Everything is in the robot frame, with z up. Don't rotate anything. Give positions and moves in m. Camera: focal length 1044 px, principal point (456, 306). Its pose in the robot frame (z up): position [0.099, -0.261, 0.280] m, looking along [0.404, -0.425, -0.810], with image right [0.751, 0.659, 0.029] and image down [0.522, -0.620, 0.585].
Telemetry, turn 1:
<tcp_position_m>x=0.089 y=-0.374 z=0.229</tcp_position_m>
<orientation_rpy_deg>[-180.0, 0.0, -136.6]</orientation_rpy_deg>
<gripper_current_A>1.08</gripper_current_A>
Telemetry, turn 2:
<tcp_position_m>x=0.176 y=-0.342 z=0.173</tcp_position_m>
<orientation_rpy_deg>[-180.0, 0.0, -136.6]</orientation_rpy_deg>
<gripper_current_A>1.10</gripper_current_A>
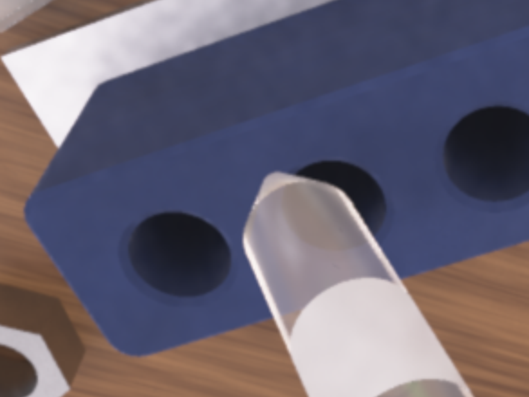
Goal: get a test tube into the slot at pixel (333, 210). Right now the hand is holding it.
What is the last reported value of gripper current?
1.10 A
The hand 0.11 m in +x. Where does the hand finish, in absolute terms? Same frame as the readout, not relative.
x=0.286 y=-0.342 z=0.173
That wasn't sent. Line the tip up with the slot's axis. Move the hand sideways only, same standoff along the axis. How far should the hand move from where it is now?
x=0.017 y=-0.003 z=0.000
